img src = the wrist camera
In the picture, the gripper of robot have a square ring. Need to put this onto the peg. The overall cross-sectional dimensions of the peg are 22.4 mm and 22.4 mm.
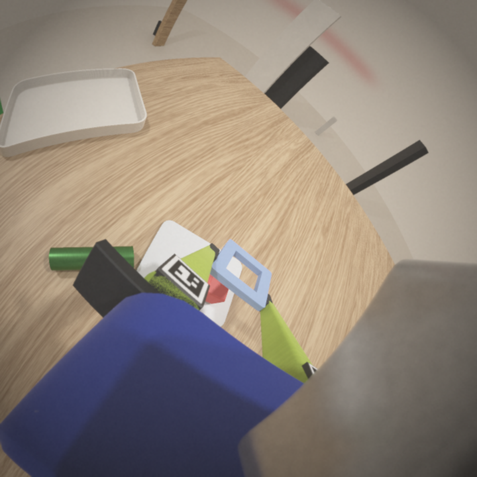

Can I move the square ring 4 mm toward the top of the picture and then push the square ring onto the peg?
No. That move goes the wrong way. Swing the square ring's back end 20 deg toward the bottom of the picture and 19 deg toward the viewer, pivoting on its leading end. Roll it 16 deg anticlockwise, as seen from its back end. Shift the square ring 4 mm toward the bottom of the picture. Then slide it straight on.
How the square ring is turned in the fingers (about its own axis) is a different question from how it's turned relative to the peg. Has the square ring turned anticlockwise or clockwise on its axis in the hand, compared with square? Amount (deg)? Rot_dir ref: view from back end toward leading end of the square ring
clockwise, 1 deg
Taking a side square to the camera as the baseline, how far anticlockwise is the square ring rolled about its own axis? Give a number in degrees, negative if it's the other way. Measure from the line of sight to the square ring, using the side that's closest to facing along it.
13
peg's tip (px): (219, 286)
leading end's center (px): (241, 274)
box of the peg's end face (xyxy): [207, 273, 230, 299]
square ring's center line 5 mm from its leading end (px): (245, 271)
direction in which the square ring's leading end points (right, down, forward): [-0.60, 0.66, 0.45]
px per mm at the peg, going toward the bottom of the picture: 1.0
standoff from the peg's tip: 42 mm
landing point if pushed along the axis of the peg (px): (218, 283)
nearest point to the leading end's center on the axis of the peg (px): (243, 278)
